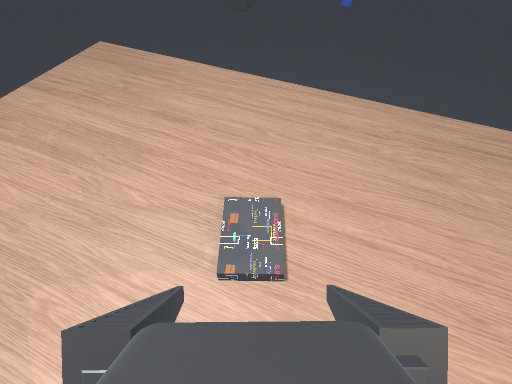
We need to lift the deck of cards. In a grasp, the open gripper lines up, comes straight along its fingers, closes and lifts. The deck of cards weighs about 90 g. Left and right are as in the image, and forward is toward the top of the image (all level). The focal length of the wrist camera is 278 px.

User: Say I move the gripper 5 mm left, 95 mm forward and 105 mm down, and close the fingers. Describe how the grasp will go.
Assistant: It's held firmly, and lifts cleanly.
